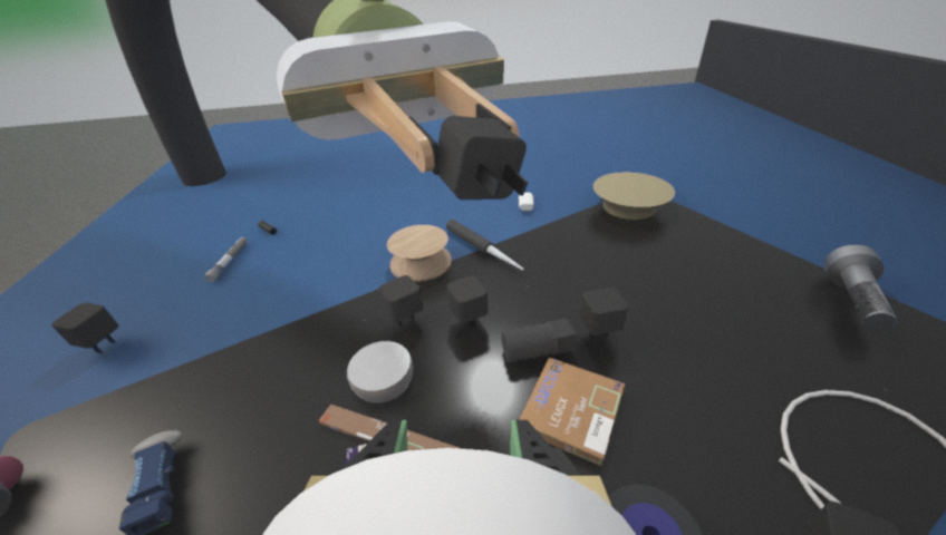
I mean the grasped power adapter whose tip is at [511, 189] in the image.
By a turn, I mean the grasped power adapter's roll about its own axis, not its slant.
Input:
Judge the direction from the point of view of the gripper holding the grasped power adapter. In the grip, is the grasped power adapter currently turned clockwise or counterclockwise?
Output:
counterclockwise
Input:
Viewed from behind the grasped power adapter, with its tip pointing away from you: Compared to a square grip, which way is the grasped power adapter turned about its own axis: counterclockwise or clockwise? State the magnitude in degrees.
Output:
15° counterclockwise
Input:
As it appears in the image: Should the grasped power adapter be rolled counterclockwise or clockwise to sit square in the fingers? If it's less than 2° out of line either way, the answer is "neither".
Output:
counterclockwise
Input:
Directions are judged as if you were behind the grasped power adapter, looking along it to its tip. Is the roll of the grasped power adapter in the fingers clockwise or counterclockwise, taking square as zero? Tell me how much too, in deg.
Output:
15° counterclockwise
